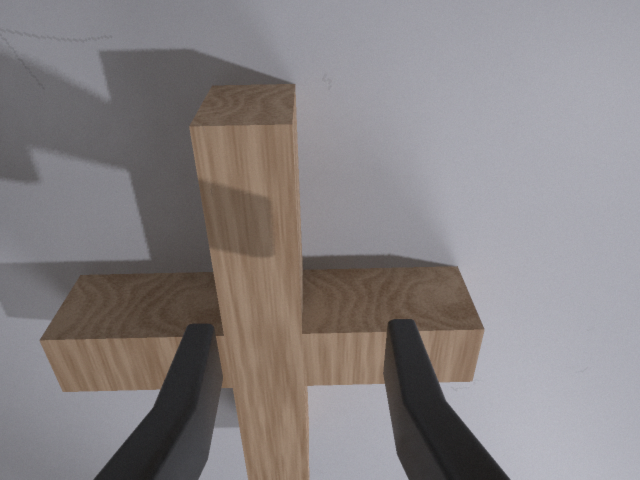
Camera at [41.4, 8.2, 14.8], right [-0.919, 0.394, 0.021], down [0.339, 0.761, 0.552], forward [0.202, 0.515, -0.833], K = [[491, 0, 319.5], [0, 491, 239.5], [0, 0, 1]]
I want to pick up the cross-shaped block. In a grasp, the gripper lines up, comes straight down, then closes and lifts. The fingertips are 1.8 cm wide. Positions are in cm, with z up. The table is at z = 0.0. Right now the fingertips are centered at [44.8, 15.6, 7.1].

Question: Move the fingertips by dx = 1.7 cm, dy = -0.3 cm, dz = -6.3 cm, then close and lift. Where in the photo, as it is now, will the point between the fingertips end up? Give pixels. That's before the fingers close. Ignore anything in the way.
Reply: [253, 222]

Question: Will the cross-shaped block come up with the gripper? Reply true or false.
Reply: true

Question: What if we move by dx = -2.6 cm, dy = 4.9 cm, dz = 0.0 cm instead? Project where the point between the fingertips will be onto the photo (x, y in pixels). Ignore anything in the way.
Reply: [469, 443]

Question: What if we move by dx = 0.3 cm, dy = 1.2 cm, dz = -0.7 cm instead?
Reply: [312, 364]
